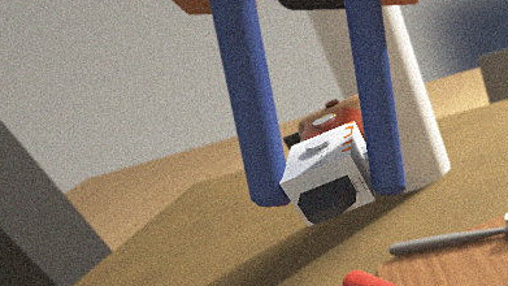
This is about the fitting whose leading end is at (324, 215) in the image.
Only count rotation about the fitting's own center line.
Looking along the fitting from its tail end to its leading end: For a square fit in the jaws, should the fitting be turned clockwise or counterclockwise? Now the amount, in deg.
Counterclockwise, 17 degrees
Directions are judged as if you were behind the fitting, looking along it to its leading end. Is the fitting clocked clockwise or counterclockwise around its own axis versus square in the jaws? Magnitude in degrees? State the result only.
Clockwise, 17 degrees
